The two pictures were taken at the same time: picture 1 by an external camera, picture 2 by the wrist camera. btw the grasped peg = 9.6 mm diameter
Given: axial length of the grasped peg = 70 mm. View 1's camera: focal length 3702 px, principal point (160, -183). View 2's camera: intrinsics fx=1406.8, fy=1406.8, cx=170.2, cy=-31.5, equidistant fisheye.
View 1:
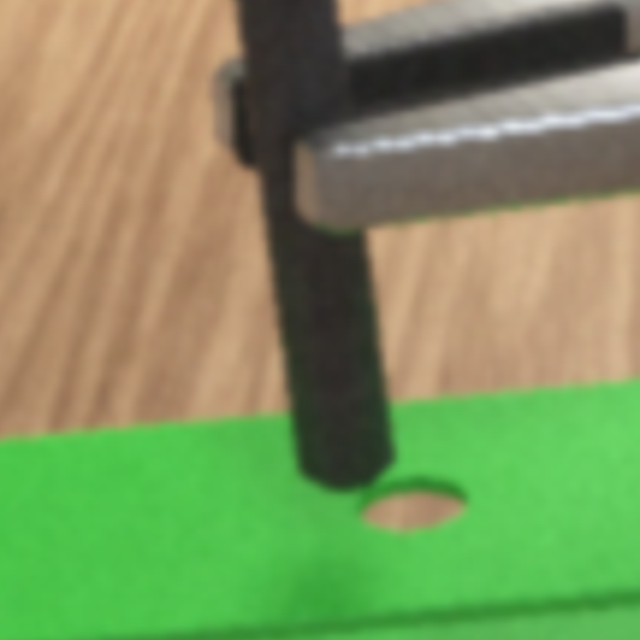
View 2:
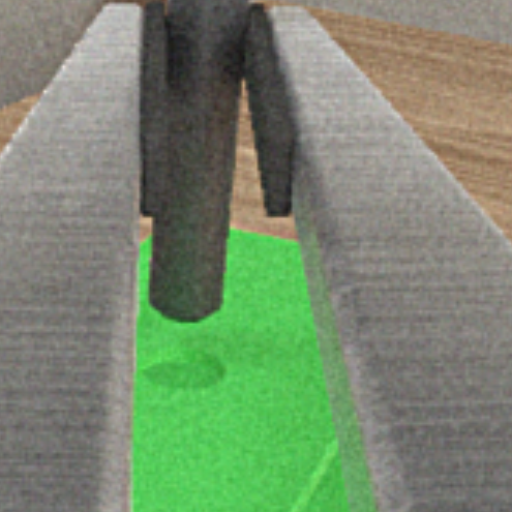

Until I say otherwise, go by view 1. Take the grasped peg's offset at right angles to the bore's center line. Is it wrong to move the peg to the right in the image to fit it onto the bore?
No

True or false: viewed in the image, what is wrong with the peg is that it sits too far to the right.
False

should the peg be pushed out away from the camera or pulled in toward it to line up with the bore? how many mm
pushed out away from the camera, 2.5 mm

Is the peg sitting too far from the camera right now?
No

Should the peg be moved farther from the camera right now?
Yes
